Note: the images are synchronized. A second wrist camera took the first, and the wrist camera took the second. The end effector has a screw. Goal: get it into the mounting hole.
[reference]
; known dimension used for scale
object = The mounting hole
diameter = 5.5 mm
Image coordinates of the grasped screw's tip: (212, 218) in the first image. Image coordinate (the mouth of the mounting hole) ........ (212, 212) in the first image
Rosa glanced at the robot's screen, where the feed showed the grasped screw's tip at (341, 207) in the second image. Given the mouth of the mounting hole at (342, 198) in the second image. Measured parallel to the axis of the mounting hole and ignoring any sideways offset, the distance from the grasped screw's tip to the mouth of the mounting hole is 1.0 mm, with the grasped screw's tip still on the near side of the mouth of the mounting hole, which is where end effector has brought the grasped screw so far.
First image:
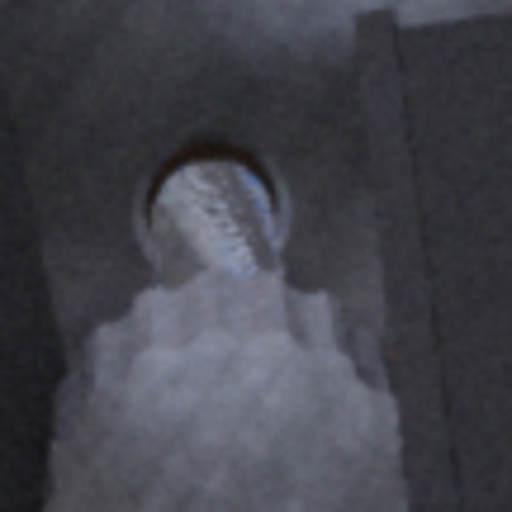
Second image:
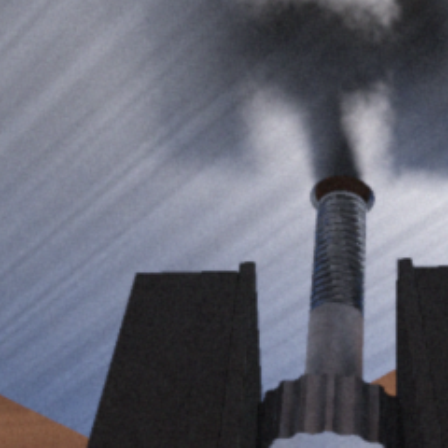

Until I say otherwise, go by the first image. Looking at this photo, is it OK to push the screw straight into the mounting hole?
Yes. It's lined up and straight, so guide it straight in.
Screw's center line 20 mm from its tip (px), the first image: (230, 429)
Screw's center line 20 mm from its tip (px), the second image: (332, 393)
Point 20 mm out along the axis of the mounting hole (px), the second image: (333, 381)
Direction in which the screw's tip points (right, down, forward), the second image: [0.06, -0.60, 0.80]
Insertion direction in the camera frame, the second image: [0.06, -0.60, 0.80]
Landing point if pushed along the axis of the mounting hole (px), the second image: (342, 198)
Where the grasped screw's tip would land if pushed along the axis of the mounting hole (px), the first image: (211, 209)
